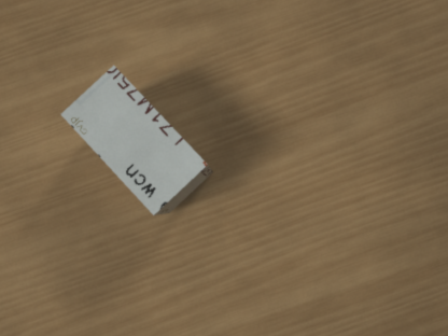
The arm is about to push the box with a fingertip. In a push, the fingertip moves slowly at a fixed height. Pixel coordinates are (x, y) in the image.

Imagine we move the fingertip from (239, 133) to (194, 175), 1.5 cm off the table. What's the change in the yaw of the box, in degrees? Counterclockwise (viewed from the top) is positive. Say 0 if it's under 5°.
-32
